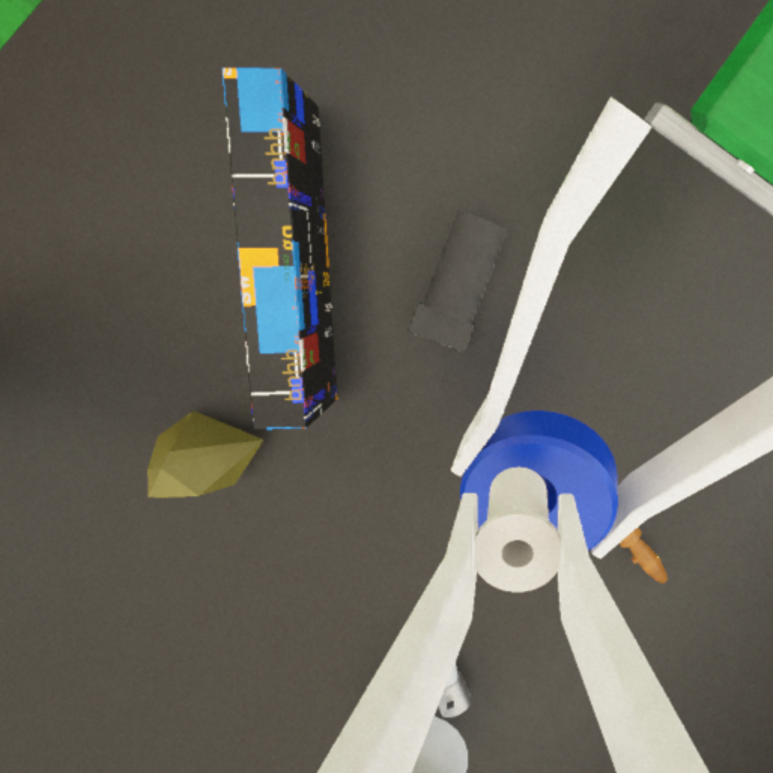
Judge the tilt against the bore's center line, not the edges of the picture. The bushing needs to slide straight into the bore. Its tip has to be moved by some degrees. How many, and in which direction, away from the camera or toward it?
10 degrees, toward the camera.

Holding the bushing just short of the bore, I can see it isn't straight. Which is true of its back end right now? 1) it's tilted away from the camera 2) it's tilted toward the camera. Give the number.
2

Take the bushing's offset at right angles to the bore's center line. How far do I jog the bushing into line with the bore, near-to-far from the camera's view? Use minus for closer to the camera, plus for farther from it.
+9.6 mm

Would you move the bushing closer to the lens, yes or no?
No

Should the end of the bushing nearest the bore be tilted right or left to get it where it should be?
right

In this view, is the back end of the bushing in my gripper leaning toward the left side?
No

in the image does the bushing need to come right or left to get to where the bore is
right

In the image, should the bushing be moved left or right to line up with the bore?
Right
